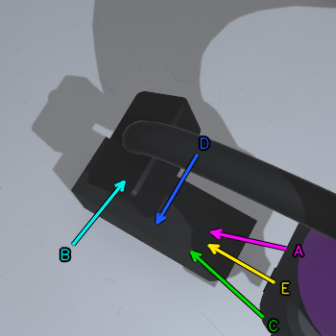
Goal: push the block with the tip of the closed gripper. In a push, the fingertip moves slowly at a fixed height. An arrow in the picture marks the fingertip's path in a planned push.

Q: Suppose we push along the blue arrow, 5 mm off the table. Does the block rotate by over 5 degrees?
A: No.
